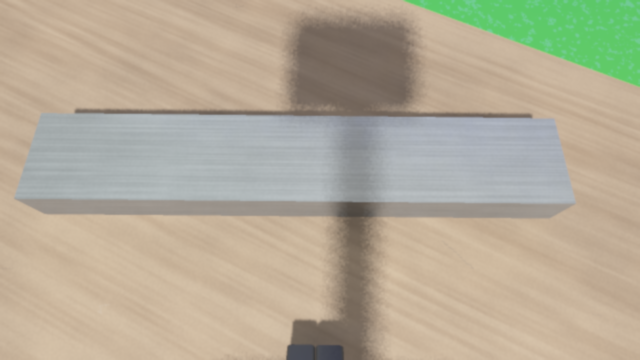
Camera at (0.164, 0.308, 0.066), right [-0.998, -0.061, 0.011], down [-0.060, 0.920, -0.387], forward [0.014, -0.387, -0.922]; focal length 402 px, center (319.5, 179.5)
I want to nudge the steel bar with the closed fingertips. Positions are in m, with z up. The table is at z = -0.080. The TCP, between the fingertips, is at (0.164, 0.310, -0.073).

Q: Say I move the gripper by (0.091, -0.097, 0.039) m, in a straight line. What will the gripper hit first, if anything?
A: Nothing

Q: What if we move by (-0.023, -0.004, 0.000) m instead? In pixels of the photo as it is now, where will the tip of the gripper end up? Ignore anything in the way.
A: (389, 347)

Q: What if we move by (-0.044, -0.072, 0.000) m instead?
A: (441, 158)
